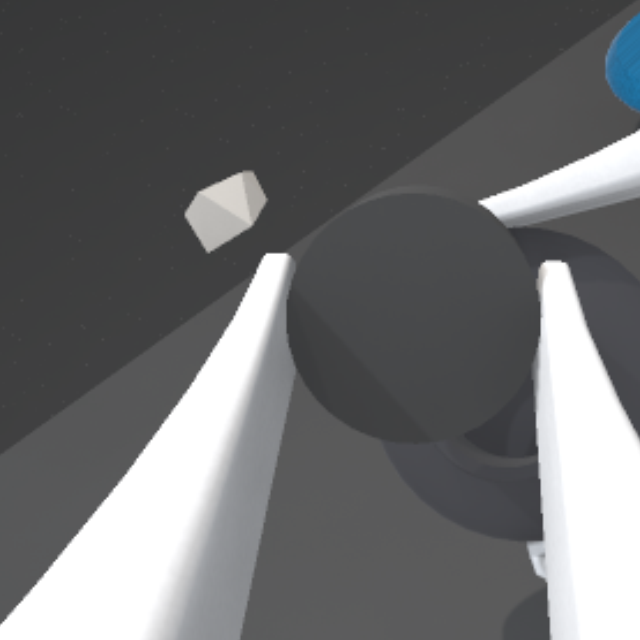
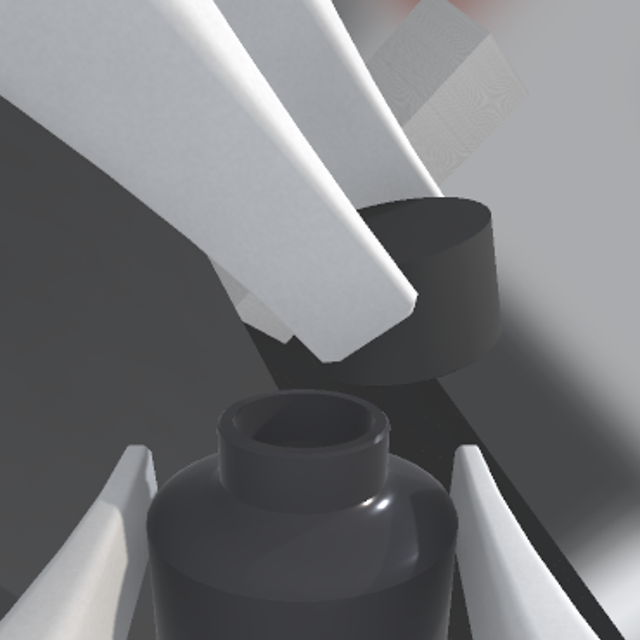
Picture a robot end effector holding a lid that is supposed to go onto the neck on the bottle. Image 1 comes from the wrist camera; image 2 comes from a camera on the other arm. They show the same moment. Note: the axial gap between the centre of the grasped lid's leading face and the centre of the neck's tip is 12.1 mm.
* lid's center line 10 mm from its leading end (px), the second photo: (395, 284)
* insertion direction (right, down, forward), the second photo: [-0.02, 0.92, 0.38]
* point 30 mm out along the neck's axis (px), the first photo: (469, 410)
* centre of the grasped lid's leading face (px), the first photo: (419, 295)
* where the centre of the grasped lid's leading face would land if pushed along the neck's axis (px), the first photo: (437, 296)
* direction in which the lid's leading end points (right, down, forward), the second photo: [0.21, 0.84, 0.50]
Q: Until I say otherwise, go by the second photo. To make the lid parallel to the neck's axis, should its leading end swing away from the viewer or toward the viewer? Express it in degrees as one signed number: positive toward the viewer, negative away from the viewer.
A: +9
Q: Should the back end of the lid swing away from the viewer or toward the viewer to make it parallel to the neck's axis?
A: away
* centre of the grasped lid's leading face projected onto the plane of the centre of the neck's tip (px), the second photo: (401, 404)
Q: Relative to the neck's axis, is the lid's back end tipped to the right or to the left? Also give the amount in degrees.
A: left, 13°
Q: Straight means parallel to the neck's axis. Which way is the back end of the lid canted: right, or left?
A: It's canted left.
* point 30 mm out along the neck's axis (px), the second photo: (304, 236)
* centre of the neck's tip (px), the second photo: (303, 418)
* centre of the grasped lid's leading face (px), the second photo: (404, 339)
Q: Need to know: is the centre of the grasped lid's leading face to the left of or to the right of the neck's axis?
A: right
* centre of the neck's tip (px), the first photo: (504, 390)
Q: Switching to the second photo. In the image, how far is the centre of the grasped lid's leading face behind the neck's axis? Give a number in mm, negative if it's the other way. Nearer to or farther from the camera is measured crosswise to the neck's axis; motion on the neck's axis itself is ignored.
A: +7.5
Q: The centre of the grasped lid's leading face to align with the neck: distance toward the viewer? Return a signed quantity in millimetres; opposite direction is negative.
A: +7.5
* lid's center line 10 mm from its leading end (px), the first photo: (416, 307)
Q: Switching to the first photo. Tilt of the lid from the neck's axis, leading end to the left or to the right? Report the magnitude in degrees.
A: left, 11°
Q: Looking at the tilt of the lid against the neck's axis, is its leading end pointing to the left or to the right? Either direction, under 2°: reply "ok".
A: left
